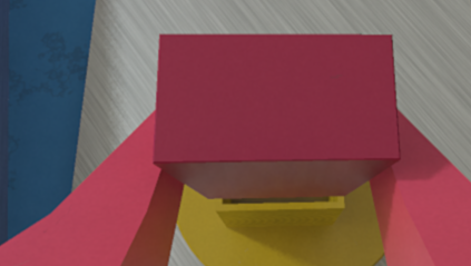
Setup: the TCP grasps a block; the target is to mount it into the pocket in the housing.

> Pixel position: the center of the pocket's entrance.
(280, 170)
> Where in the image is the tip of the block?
(276, 160)
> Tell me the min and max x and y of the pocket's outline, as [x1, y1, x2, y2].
[222, 137, 337, 204]
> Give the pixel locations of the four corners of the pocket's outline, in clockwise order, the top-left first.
(223, 139), (334, 137), (337, 201), (222, 204)
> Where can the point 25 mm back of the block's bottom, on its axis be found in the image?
(277, 143)
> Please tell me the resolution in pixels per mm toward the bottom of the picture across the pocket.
3.0
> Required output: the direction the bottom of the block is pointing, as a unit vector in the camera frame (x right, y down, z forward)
[-0.07, 0.26, 0.96]
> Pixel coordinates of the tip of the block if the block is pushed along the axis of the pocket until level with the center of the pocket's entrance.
(277, 189)
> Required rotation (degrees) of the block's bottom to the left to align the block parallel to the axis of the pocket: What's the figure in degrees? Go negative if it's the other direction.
-1
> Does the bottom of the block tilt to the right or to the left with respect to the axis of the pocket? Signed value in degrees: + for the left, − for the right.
1
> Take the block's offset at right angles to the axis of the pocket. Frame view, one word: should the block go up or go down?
up
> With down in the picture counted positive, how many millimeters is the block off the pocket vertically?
6.3 mm
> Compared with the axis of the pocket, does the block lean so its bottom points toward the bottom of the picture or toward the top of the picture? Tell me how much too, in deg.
6° up
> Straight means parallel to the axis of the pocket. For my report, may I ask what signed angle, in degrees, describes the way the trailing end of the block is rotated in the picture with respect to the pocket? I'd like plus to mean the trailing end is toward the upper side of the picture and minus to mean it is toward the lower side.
-6°
